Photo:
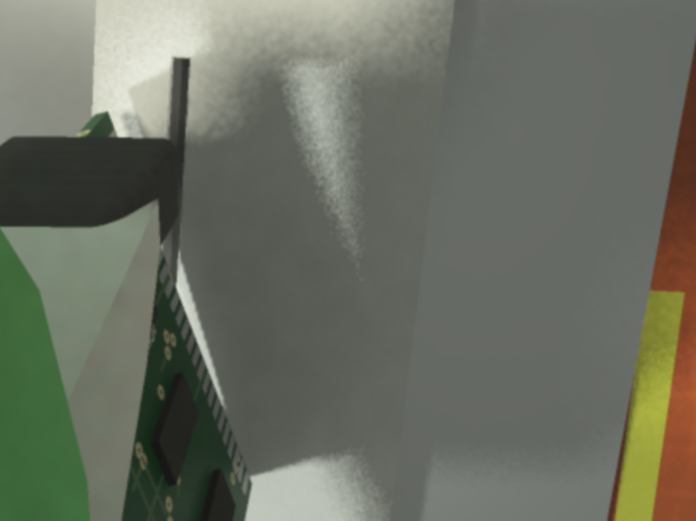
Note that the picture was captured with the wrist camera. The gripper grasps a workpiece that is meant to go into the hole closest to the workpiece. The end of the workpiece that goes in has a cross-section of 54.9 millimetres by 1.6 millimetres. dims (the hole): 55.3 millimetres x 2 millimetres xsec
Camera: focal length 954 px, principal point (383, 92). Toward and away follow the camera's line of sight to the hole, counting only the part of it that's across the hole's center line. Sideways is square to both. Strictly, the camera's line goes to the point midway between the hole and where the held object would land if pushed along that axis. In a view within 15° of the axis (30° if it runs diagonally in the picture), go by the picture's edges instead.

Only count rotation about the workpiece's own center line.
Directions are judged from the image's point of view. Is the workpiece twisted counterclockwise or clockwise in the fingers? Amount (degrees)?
16° counterclockwise
